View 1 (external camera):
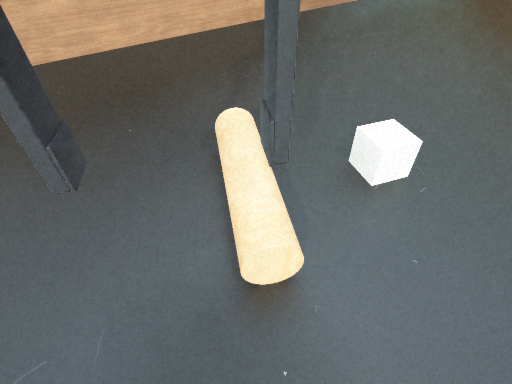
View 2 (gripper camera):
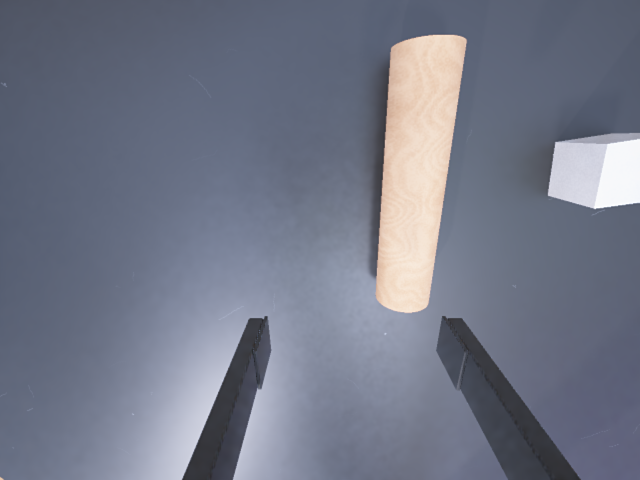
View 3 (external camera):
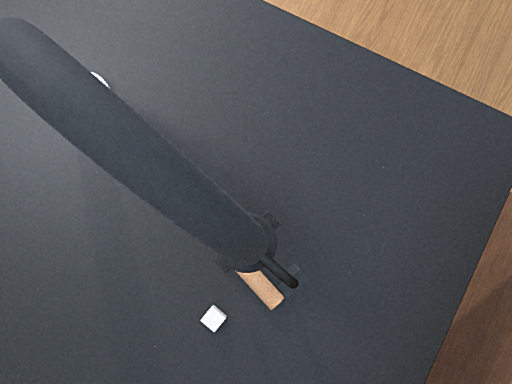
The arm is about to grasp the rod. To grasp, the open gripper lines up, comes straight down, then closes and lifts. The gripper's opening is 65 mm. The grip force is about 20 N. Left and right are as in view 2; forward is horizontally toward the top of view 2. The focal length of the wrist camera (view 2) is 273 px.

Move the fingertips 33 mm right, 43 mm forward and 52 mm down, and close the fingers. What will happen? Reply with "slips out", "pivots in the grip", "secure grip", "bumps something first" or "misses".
secure grip

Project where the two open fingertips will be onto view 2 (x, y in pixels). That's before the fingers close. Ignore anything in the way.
(347, 196) and (477, 194)

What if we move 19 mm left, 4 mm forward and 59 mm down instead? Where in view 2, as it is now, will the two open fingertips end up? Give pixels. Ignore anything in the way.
(256, 258) and (367, 257)

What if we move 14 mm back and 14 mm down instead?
(277, 336) and (422, 336)

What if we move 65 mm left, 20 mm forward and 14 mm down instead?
(116, 269) and (273, 268)

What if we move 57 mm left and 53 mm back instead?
(154, 424) and (294, 425)
